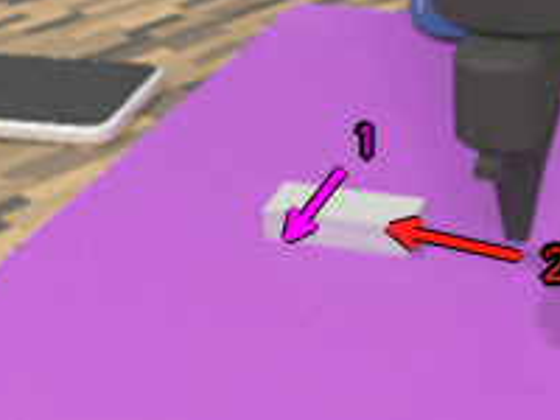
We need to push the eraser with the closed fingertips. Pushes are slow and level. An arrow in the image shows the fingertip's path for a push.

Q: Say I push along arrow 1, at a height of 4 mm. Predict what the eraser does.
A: It slides, and turns counterclockwise by about 50° (seen from above).
